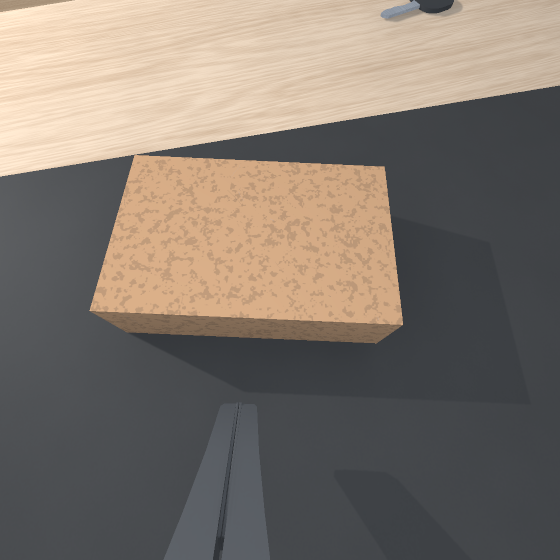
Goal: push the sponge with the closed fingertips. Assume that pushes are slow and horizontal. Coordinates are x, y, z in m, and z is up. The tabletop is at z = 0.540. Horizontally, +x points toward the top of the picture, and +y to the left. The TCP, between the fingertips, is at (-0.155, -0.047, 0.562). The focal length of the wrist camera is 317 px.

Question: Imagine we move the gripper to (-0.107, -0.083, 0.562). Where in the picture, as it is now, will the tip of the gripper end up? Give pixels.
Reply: (342, 268)

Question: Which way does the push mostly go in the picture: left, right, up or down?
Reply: up

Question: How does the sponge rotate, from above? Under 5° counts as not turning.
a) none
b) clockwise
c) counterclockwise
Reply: c
